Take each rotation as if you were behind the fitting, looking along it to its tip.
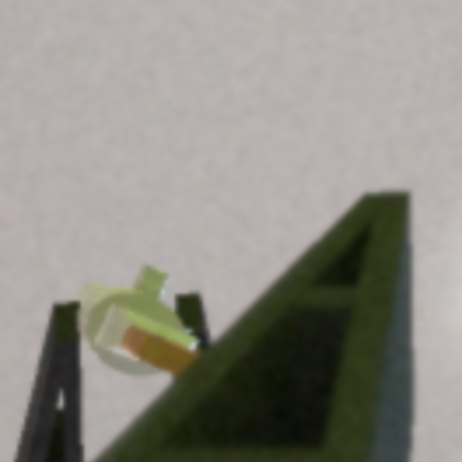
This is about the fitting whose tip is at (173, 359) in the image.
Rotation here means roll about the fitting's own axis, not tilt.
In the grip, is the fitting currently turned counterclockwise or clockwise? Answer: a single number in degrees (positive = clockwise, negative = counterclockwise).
-27

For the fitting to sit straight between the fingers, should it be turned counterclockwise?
no
